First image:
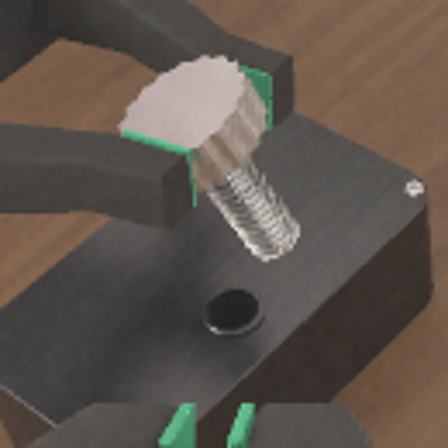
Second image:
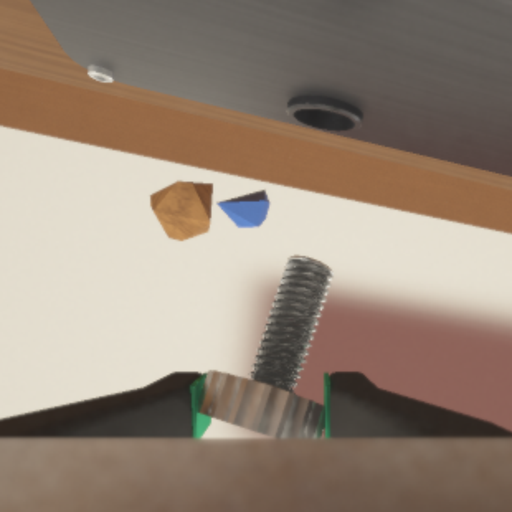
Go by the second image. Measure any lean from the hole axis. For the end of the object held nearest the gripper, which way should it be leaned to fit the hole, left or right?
right
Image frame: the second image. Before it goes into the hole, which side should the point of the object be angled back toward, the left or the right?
It should be angled back toward the left.
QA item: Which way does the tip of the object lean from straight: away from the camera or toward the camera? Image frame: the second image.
The tip leans 18.0° away from the camera.
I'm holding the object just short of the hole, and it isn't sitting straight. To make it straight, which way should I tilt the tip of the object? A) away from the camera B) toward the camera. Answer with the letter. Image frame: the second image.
B
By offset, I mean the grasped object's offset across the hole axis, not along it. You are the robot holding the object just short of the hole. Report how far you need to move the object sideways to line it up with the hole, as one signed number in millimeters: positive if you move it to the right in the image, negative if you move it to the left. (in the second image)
-2.0 mm
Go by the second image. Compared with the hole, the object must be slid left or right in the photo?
Left
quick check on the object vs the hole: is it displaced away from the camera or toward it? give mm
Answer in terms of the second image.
away from the camera, 15.0 mm
